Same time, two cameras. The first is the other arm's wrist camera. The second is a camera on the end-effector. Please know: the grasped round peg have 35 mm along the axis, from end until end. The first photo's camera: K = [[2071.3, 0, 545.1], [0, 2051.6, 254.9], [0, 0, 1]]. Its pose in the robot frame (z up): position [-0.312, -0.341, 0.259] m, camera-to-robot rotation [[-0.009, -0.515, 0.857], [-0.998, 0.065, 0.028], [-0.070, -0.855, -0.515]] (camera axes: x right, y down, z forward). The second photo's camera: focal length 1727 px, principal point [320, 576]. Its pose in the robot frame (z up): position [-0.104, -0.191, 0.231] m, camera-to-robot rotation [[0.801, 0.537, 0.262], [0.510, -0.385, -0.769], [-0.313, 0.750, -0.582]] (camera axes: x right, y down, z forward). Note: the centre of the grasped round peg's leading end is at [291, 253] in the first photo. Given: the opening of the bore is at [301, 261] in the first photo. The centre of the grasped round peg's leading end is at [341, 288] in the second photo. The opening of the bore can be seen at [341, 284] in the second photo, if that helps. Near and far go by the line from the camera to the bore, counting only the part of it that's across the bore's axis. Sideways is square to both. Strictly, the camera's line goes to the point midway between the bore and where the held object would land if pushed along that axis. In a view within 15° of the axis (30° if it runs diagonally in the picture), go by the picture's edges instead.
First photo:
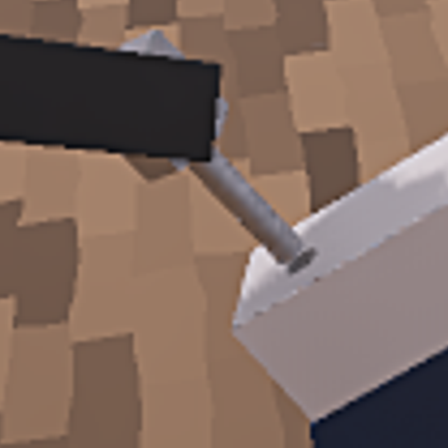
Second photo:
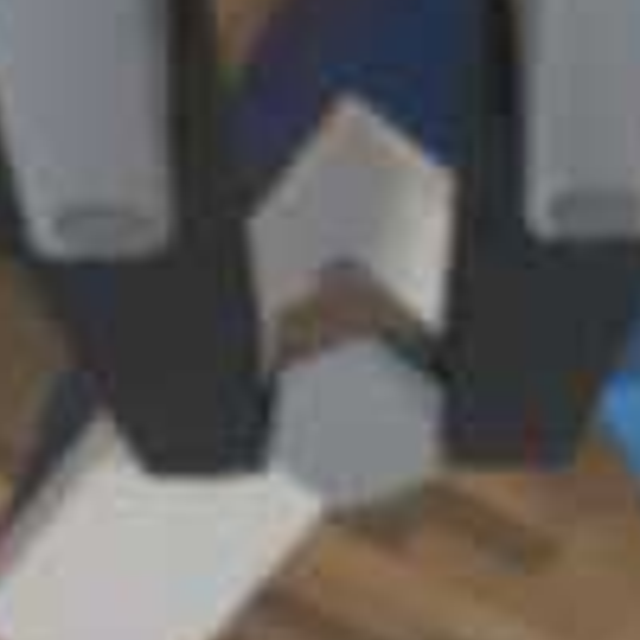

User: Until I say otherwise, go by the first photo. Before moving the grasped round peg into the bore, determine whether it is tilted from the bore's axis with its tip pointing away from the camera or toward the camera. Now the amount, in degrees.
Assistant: toward, 1°
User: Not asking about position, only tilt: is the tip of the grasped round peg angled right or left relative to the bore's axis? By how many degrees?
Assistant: right, 2°
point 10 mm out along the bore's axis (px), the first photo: [254, 207]
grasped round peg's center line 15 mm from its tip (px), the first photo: [217, 174]
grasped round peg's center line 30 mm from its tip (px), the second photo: [354, 402]
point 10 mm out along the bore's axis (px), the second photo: [342, 321]
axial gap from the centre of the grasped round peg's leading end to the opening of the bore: 2 mm
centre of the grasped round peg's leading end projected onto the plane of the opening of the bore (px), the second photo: [341, 282]
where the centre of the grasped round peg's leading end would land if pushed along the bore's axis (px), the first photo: [300, 262]
